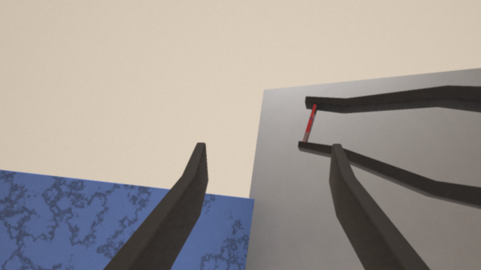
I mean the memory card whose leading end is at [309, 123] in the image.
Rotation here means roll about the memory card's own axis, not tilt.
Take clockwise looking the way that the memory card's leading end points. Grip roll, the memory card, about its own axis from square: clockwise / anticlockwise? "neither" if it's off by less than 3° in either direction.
anticlockwise
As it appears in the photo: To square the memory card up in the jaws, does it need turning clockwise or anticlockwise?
anticlockwise
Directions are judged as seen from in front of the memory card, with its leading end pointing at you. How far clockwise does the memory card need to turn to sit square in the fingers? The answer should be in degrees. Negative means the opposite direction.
-8
